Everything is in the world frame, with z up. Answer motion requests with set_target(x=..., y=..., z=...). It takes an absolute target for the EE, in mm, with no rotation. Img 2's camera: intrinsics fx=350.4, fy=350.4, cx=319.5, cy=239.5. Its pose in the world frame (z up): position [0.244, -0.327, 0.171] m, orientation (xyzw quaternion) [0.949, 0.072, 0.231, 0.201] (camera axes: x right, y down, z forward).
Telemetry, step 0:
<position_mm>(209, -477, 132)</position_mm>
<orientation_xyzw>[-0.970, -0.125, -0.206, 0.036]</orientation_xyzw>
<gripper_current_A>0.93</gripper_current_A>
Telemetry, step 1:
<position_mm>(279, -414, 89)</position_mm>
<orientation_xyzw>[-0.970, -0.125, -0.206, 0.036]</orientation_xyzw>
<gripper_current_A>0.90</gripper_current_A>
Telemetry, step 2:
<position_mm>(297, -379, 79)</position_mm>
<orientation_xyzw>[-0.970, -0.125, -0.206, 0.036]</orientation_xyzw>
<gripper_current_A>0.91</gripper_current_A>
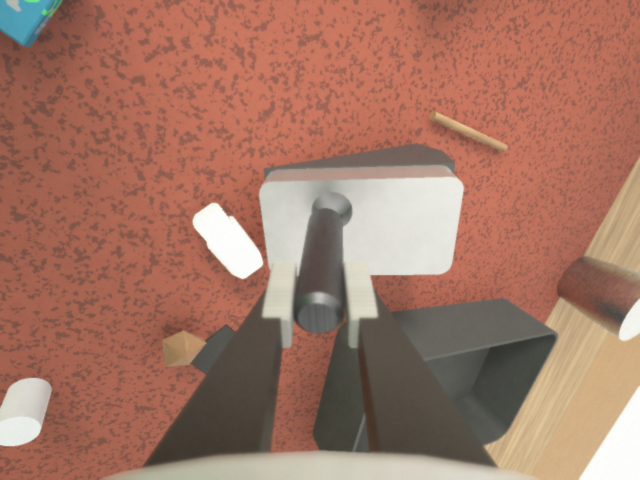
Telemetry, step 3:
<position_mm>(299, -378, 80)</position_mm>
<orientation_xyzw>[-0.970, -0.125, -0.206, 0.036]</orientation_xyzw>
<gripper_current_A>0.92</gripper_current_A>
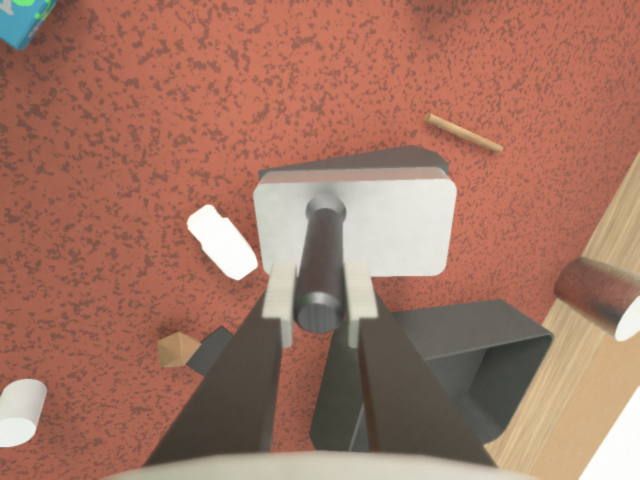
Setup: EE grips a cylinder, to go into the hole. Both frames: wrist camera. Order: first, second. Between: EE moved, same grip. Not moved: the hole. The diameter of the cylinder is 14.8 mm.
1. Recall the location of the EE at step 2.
(297, -379, 79)
